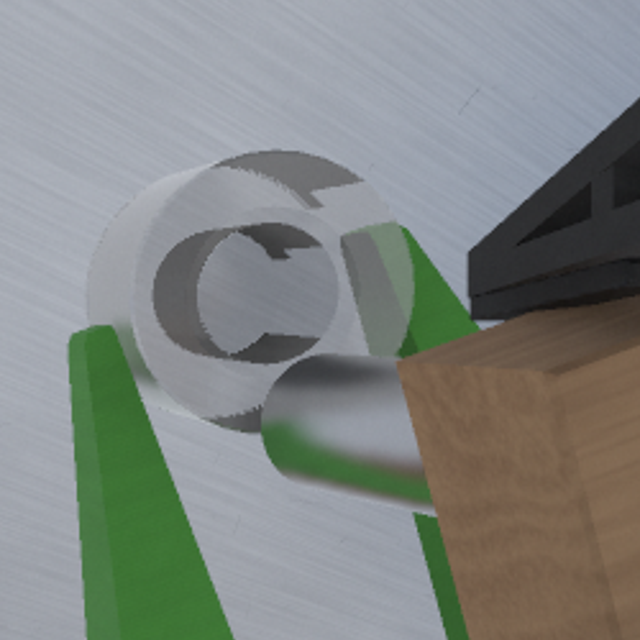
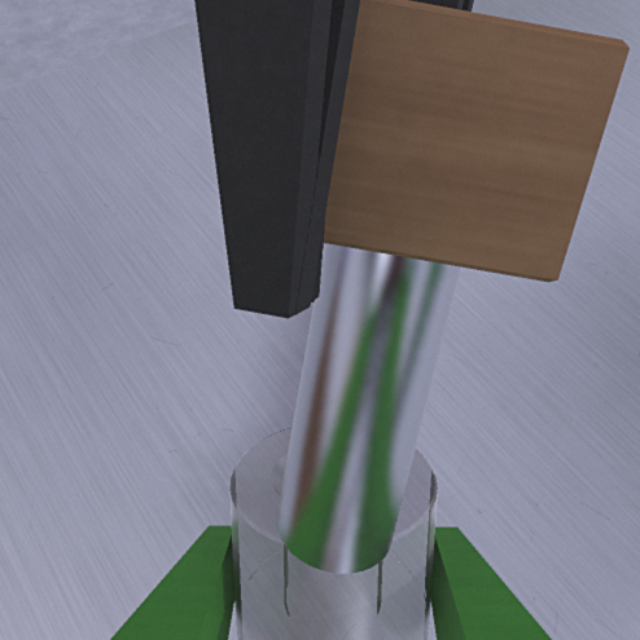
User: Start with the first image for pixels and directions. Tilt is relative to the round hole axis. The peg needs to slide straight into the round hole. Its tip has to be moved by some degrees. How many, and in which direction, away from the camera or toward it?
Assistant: 10 degrees, away from the camera.

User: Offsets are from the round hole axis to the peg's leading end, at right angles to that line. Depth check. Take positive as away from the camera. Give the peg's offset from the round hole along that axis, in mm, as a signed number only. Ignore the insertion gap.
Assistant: +6.7

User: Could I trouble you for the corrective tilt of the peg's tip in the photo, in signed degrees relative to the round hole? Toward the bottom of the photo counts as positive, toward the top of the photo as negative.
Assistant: -2°

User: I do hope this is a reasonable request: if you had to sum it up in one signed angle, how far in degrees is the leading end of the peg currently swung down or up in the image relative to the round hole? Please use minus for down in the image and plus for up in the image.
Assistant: -2°

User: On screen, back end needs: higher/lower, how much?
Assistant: Lower, 2°

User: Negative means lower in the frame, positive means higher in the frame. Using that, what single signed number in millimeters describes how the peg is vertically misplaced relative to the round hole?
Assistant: -12.7 mm
